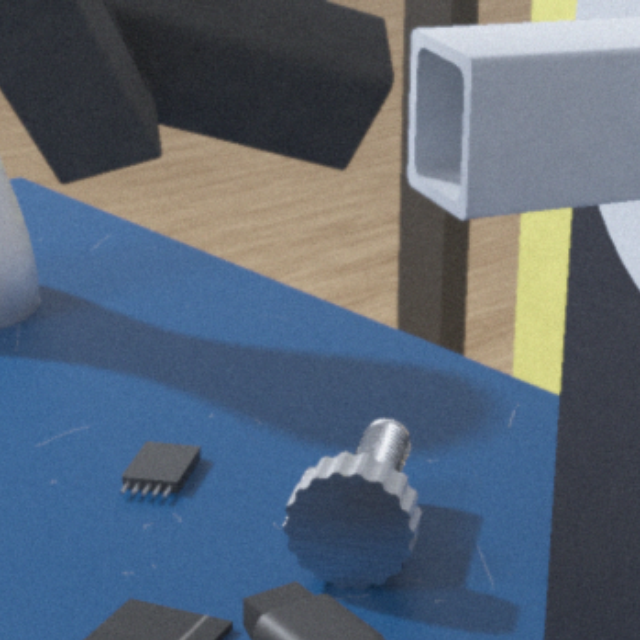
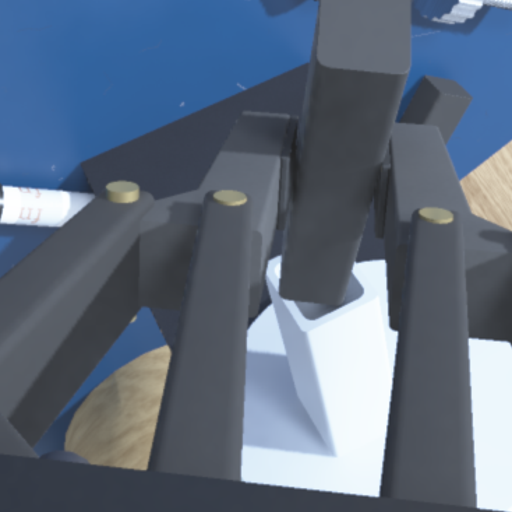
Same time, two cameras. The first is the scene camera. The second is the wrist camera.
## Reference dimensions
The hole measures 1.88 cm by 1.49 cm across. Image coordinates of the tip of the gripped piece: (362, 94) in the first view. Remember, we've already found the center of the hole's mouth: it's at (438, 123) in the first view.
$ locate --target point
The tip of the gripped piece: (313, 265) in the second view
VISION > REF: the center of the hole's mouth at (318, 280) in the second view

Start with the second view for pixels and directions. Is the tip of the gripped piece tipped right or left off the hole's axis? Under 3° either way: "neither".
Left

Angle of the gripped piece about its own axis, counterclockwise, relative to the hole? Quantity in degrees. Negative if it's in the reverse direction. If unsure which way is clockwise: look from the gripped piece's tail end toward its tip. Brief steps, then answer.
Across its tip, its midline runs from (280, 261) to (345, 268)
Matched to the hole, that would run from (284, 276) to (341, 253)
So it's rolled about 30° clockwise
Final answer: -30

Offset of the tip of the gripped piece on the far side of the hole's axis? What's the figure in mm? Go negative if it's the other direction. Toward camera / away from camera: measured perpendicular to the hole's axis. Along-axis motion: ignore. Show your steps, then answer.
The second view: tip at (313, 265), hole at (318, 280)
The first view: tip at (362, 94), hole at (438, 123)
Let g be the gap along the axis, d the offset away from the second view's camera, and s the offset to the right in the second view
s ≈ -0.5 mm
In the second view it looks 3.3 mm out along the axis: 0.63 g + 0.77 d = 3.3
In the first view it looks 9.6 mm out along the axis: 0.91 g + 0.24 d + 0.35 s = 9.6
Solving: g = 12.3 mm, d = -5.7 mm
Final answer: -5.7

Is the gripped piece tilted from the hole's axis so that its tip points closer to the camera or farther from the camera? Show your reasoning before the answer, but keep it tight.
Tip at (313, 265)
50 mm back along its center line: (342, 130)
If it were straight, that would be at (273, 87)
The difference has a component of 45.8 px closer to the camera
At about 3.77 px/mm, that's 45.8 / 3.77 = 12.1 mm
Its tail end leans asin(12.1 / 50) = 14° that way, so its tip points farther from the camera
Final answer: Farther

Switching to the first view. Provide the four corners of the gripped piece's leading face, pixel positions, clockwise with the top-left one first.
(384, 11), (396, 83), (342, 177), (332, 105)

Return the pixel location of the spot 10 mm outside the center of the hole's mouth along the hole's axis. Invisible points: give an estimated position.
(371, 129)

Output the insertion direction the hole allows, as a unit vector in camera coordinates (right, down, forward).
[0.86, -0.16, 0.49]

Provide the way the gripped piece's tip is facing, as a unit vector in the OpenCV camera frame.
[0.85, 0.16, 0.50]

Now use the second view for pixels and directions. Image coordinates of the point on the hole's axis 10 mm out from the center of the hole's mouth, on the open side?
(312, 251)

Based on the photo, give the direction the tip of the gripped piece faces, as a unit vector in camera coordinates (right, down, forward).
[-0.03, 0.56, 0.83]

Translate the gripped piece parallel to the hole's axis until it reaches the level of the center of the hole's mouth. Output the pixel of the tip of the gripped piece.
(321, 300)

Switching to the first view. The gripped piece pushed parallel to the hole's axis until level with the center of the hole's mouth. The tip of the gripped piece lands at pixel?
(446, 89)
